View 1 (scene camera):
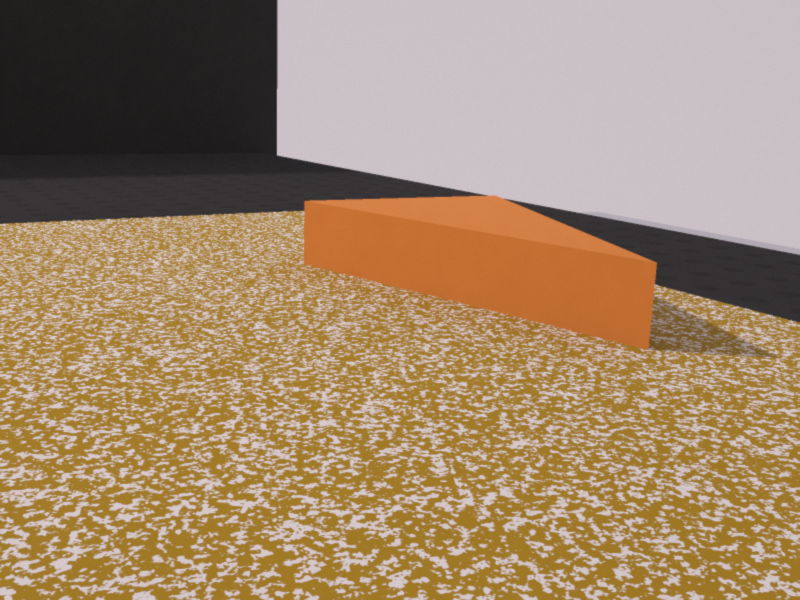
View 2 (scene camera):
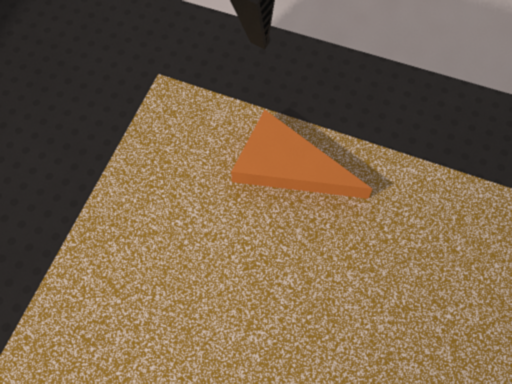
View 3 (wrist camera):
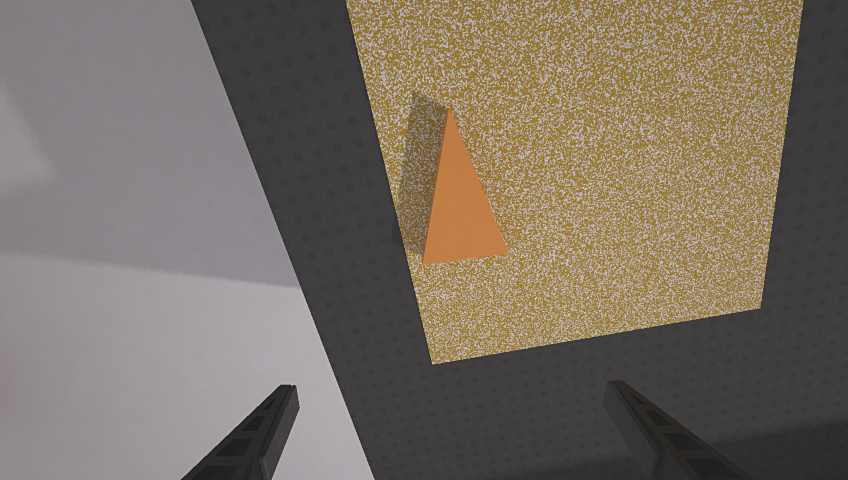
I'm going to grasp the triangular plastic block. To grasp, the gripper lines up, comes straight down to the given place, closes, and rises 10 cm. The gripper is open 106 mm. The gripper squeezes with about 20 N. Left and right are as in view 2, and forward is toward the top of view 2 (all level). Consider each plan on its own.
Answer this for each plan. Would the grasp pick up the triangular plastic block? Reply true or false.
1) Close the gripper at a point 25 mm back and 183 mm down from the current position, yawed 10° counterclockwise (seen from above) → true
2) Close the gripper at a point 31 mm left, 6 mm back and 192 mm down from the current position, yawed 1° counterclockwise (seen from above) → true
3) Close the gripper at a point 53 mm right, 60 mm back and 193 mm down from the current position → true
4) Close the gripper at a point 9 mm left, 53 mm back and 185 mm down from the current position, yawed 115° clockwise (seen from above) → false
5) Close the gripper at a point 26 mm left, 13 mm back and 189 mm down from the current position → true
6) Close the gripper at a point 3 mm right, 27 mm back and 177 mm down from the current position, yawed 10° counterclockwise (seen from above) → false
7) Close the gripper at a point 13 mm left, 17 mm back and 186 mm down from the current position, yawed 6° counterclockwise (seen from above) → true
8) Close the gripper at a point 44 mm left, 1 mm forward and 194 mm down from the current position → false
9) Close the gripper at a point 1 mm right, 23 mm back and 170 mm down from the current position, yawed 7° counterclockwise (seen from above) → false
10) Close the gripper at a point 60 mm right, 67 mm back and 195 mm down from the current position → true
